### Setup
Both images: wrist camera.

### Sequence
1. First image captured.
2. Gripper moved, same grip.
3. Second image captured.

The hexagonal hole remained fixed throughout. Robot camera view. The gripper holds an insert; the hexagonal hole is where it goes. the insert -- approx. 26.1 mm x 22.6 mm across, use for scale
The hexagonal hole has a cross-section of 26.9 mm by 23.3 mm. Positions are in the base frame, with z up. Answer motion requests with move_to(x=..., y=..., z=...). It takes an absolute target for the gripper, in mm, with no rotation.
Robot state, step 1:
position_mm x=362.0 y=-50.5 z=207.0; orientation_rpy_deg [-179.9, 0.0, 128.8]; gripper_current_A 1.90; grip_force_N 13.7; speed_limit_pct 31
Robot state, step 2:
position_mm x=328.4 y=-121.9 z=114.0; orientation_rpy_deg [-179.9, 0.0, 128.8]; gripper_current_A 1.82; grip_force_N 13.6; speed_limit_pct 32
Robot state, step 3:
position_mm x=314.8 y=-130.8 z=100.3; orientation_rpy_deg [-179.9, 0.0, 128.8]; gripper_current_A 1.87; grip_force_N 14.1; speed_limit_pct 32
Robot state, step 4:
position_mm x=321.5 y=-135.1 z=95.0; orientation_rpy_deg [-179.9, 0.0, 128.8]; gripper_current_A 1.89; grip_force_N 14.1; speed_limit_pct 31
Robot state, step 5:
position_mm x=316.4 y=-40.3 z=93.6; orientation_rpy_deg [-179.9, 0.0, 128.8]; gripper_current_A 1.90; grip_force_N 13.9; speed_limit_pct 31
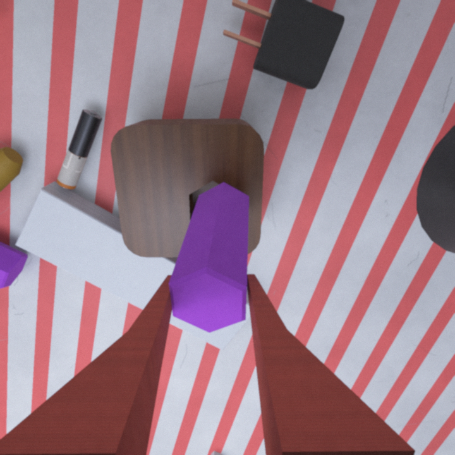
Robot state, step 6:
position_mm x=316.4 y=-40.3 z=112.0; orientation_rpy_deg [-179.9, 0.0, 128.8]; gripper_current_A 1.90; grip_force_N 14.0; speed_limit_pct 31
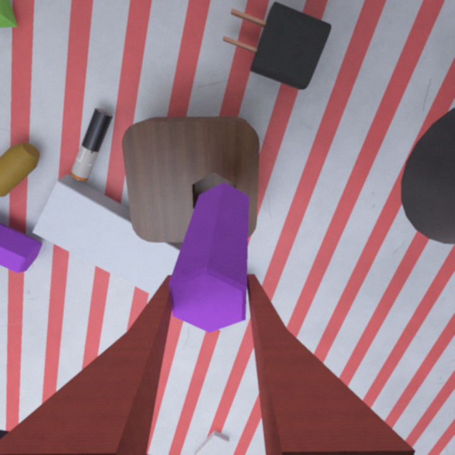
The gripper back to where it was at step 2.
move_to(x=328.4, y=-121.9, z=114.0)
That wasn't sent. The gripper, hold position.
move_to(x=316.4, y=-40.3, z=112.0)
